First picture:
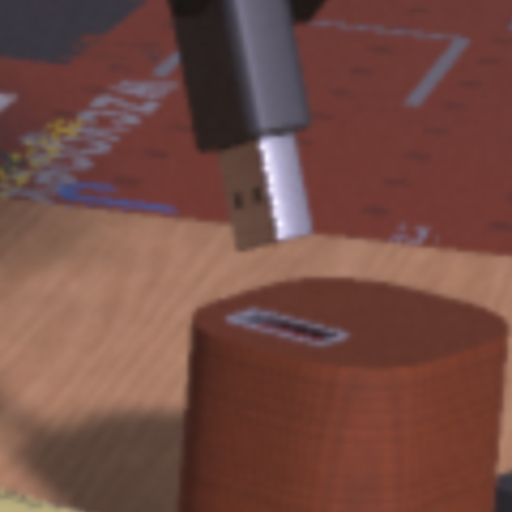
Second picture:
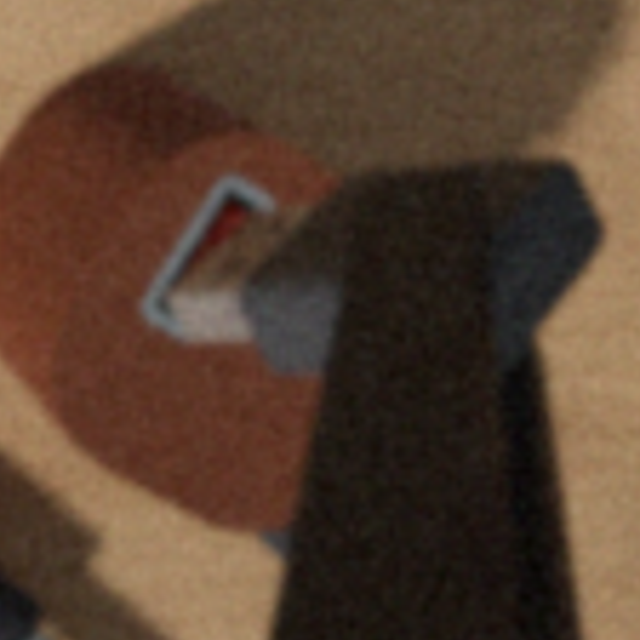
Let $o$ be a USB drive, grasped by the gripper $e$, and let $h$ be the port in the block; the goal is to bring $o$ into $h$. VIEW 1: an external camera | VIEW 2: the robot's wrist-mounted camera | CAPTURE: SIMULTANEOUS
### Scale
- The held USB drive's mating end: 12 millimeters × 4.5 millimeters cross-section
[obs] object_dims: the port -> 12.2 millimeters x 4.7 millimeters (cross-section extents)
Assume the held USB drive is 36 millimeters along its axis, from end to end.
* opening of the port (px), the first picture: (287, 327)
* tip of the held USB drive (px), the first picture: (274, 243)
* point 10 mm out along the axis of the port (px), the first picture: (293, 243)
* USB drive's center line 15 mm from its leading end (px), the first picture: (249, 115)
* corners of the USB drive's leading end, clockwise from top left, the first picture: (235, 252), (279, 241), (314, 234), (269, 246)
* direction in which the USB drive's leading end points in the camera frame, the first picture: [0.19, 0.97, -0.13]
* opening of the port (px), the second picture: (209, 257)
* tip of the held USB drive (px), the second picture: (222, 273)
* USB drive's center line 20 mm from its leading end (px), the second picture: (382, 266)
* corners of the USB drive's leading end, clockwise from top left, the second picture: (163, 296), (255, 207), (278, 251), (187, 342)
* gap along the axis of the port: 11 mm
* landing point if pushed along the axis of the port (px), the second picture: (176, 237)
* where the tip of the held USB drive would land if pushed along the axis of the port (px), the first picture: (267, 333)
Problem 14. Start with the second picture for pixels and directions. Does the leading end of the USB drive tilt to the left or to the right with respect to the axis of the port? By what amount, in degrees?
left, 17°
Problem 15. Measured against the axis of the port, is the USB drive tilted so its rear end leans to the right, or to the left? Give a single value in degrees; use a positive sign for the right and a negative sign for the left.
17
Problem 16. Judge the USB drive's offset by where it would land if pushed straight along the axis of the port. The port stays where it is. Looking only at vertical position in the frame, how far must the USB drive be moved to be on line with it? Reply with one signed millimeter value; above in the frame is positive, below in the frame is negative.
-2 mm
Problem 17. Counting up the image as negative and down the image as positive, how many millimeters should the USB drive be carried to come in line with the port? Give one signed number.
+2 mm
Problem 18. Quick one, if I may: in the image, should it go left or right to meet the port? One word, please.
right
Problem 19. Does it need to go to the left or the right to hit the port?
right
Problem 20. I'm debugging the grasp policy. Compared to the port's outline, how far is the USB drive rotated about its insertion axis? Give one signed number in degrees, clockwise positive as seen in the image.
28°
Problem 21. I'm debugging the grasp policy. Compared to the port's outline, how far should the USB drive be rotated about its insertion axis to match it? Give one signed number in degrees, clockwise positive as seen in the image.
-28°
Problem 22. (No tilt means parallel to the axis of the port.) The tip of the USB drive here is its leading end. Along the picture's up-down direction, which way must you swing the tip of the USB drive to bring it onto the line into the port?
Upward
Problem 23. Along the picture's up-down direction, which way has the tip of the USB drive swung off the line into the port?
Downward
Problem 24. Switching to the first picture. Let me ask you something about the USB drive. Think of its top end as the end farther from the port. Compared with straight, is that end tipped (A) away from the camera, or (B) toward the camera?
A
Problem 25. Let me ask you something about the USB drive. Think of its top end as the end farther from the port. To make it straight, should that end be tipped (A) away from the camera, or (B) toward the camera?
B
